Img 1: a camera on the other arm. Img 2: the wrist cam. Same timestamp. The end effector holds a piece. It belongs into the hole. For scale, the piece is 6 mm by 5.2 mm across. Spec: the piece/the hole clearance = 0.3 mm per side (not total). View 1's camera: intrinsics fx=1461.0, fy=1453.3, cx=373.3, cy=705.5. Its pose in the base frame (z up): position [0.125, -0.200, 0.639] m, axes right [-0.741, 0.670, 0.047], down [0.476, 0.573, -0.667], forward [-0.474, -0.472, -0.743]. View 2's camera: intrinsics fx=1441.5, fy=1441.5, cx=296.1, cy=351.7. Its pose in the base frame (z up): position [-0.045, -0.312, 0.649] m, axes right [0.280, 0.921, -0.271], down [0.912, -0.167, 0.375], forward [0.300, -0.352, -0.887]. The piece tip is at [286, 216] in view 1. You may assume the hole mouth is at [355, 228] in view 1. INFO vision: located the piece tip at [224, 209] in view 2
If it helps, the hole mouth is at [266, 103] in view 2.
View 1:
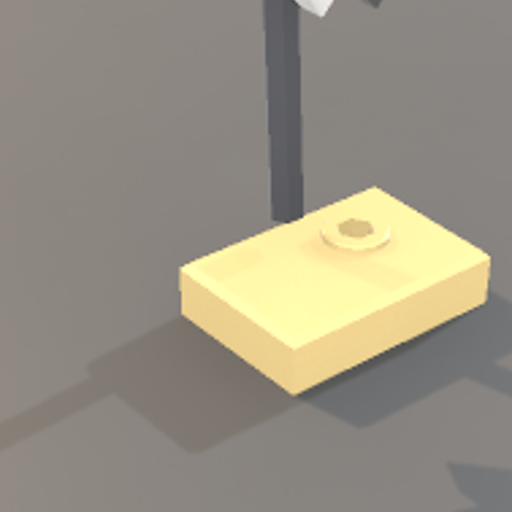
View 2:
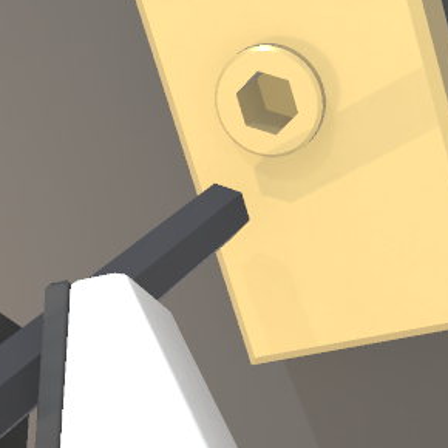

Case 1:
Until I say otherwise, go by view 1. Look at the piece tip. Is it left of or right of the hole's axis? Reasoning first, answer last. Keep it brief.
Leading end at [286, 216], hole at [355, 228]
Gap along the axis ≈ 2.3 mm
Pushed straight in, it lands at [286, 228]
Its miss has a component of 69.3 px left
Scale that way ≈ 6.06 px/mm
Offset = 69.3 / 6.06 = 11.4 mm
Answer: left
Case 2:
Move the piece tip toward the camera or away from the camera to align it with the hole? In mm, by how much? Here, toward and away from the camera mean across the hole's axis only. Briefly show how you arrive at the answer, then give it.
View 1: leading end at [286, 216], hole at [355, 228]
View 2: leading end at [224, 209], hole at [266, 103]
Let g be the gap along the axis, d the offset away from view 1's camera, and s the offset to the right in view 1
s ≈ -11.5 mm
In view 1 it looks 1.4 mm out along the axis: 0.87 g + 0.5 d + 0.01 s = 1.4
In view 2 it looks 6.0 mm across the axis (down is positive): -0.89 d - 0.45 s = 6.0
Solving: g = 2.3 mm, d = -0.9 mm
Answer: away, 0.9 mm
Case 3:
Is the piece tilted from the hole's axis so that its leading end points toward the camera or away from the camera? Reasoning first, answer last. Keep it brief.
If it were straight, the piece would be seen about 60° from end-on
It's seen about 63° from end-on
Its rear end leans 63 - 60 = 3° away from the camera, so its leading end points toward the camera
Answer: toward
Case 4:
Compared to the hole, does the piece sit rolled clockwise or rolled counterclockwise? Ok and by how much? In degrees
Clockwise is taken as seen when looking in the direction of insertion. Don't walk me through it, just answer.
0 degrees
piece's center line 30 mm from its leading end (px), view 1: [280, 28]
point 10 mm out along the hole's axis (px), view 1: [358, 172]
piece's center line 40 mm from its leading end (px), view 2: [37, 360]
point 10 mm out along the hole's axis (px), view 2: [236, 126]
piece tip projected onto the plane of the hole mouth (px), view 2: [231, 203]
